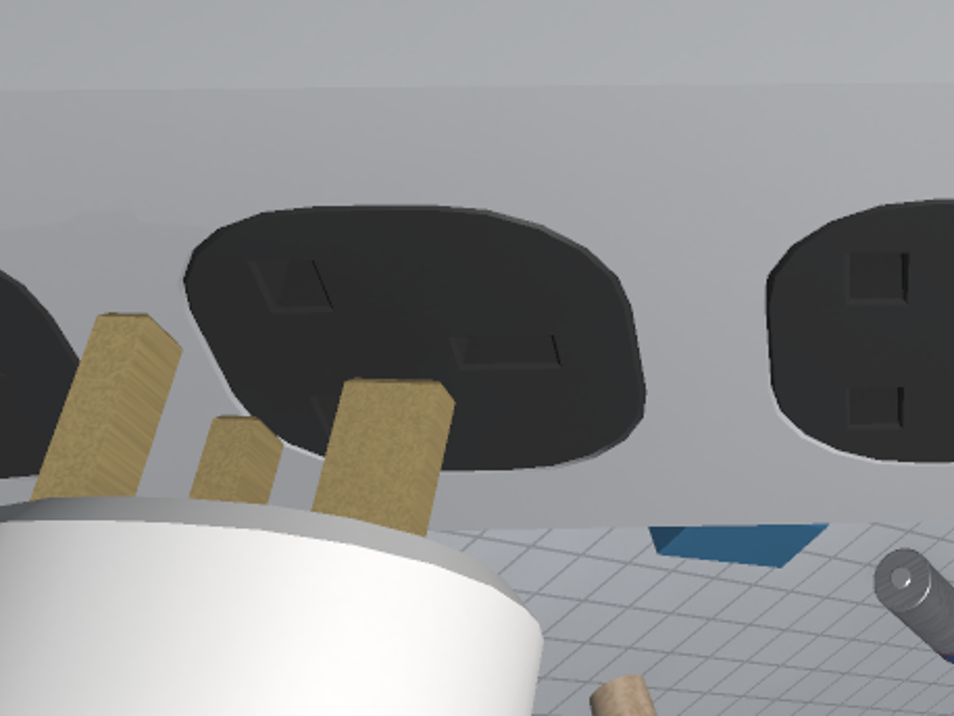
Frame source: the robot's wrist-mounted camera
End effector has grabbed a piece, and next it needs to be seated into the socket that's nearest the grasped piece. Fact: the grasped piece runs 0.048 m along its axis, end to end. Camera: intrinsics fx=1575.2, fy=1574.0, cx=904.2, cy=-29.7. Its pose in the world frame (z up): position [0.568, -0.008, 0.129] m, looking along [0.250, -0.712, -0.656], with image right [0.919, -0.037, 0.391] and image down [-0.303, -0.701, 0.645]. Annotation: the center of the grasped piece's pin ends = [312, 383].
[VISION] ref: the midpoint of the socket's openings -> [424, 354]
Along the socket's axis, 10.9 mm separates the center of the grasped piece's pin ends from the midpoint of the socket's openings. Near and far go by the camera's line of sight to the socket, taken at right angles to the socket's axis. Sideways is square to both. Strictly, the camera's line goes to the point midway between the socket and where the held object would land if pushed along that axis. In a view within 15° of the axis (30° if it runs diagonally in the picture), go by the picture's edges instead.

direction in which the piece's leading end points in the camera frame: [0.05, -0.81, 0.58]
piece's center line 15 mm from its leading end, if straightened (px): [265, 558]
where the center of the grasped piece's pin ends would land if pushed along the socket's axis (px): [342, 272]

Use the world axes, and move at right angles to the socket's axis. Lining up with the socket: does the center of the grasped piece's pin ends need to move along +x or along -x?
+x

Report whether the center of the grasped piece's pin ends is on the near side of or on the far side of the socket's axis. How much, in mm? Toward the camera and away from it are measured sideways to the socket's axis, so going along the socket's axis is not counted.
10.9 mm to the near side

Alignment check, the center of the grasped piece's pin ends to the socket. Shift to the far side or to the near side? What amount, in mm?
10.9 mm to the far side

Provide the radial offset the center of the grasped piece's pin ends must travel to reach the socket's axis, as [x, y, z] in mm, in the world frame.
[3.5, -13.3, 1.7]

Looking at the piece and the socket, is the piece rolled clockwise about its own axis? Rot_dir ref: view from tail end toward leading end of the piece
no

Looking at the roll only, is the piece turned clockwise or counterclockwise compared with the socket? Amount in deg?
3.4 degrees counterclockwise

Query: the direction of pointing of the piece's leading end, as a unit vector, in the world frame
[0.43, 0.15, -0.89]

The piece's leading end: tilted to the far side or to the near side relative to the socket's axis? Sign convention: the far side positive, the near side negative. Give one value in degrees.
-11.2

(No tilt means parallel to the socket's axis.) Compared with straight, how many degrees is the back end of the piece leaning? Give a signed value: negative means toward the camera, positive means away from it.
+11.2°
